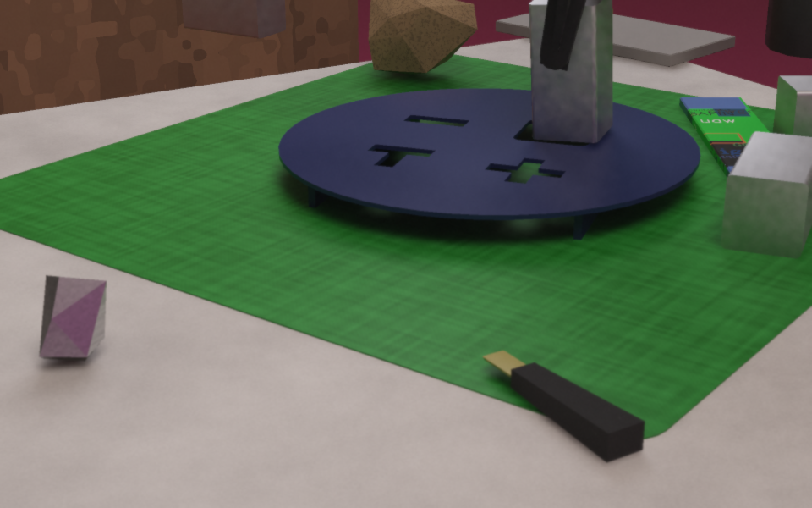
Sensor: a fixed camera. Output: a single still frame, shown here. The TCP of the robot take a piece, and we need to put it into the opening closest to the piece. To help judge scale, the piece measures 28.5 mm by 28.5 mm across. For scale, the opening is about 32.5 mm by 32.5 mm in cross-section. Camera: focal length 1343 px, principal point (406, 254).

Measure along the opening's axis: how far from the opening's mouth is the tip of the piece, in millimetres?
1.2 mm
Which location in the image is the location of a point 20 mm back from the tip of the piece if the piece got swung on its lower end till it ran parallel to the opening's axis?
(575, 85)
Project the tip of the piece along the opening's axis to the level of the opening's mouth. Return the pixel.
(573, 133)
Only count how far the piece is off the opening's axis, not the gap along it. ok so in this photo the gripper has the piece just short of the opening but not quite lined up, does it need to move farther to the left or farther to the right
farther to the left
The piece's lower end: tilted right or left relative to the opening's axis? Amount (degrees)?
3° right
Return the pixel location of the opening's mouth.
(557, 132)
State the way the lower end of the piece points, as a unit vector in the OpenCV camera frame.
[0.06, 0.93, 0.37]
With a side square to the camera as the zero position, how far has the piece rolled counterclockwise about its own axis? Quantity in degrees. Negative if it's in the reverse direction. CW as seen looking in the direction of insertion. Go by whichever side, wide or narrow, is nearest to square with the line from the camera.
-16
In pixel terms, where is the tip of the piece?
(573, 131)
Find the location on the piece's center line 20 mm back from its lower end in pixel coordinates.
(572, 85)
